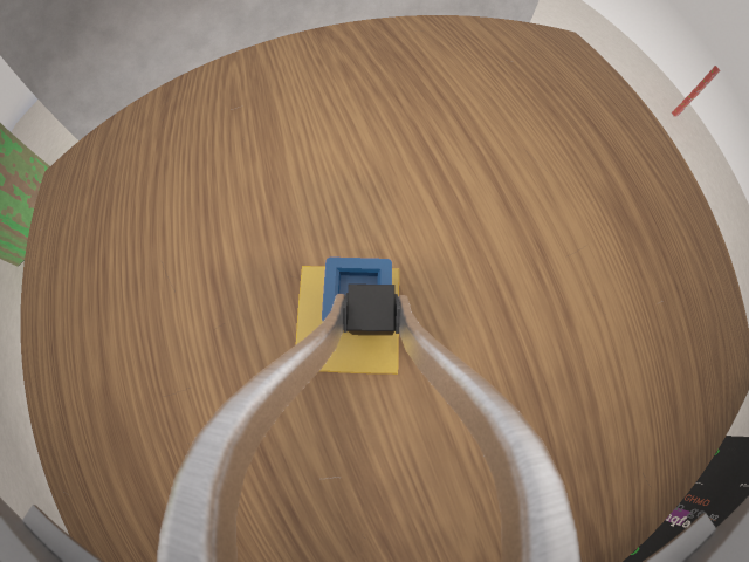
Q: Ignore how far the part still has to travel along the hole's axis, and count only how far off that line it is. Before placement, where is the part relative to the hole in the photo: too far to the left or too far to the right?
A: It's too far to the right.

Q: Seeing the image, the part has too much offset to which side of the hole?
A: The right

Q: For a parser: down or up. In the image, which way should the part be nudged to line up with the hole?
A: up
